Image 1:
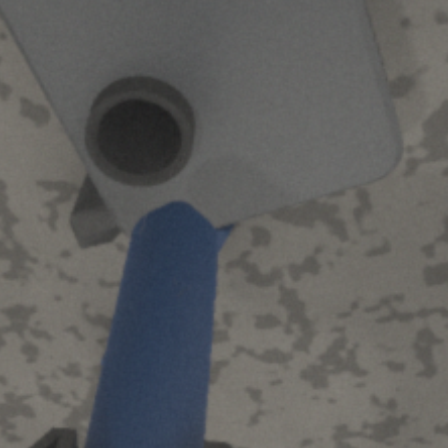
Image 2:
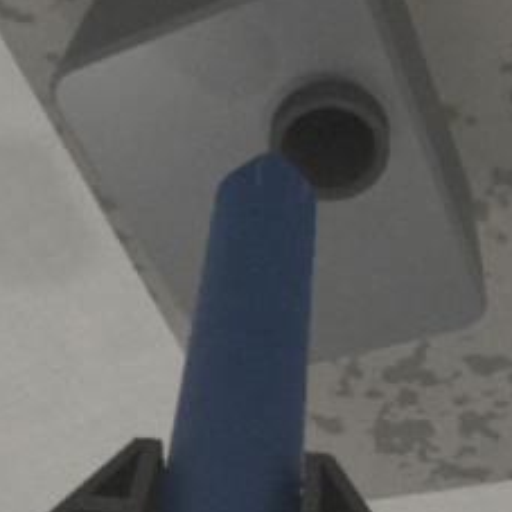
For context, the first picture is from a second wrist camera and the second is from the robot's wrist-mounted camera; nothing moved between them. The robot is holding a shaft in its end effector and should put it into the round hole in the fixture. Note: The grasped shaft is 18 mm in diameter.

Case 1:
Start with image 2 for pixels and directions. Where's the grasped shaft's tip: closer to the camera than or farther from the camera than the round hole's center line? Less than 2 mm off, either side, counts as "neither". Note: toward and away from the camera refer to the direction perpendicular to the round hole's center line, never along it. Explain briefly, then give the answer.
Image 2: tip at (269, 168), round hole at (328, 151)
Image 1: tip at (179, 214), round hole at (138, 140)
Let g be the gap along the axis, d the offset away from image 2's camera, and s the offset to the right in image 2
s ≈ -10.9 mm
In image 2 it looks 3.4 mm out along the axis: 0.53 g + 0.84 d + 0.04 s = 3.4
In image 1 it looks 13.3 mm out along the axis: 0.51 g - 0.85 d + 0.13 s = 13.3
Solving: g = 17.8 mm, d = -6.6 mm
=> Closer
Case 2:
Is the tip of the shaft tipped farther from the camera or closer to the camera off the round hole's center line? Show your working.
If it were straight, the shaft would be seen about 34° from end-on
It's seen about 36° from end-on
Its rear end leans 36 - 34 = 2° farther from the camera, so its tip points closer to the camera
=> Closer
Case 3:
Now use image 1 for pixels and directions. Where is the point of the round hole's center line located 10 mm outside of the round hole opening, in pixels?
(133, 164)
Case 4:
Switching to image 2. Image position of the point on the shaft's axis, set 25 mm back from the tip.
(259, 256)
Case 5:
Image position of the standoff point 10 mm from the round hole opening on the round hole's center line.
(326, 179)
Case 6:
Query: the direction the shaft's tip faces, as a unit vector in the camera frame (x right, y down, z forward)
[0.12, -0.67, 0.73]
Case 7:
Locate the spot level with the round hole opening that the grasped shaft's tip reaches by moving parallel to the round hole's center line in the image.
(276, 119)
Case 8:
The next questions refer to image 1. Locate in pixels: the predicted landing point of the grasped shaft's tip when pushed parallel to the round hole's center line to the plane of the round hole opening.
(184, 170)
